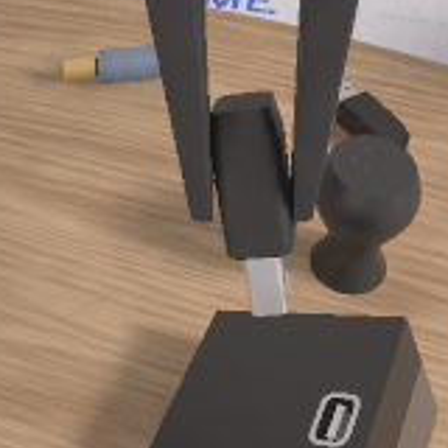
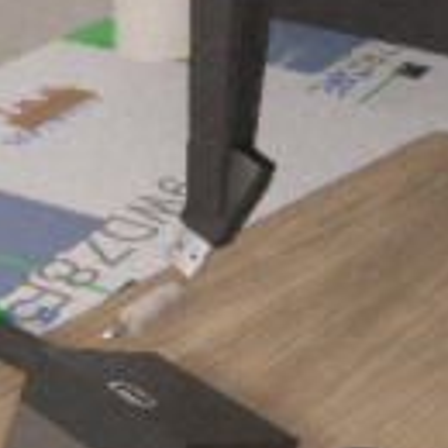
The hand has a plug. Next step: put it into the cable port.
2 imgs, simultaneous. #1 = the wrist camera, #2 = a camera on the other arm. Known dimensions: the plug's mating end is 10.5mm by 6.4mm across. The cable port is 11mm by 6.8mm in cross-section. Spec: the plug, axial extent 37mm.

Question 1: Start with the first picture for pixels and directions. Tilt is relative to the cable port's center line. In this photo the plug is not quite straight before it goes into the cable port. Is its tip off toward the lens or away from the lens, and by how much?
Toward the lens, 11°
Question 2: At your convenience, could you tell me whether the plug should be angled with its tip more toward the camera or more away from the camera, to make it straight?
Away
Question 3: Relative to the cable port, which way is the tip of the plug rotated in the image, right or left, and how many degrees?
Left, 17 degrees
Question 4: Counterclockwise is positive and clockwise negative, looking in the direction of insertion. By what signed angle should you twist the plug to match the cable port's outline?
-20°
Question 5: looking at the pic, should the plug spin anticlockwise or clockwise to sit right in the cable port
clockwise
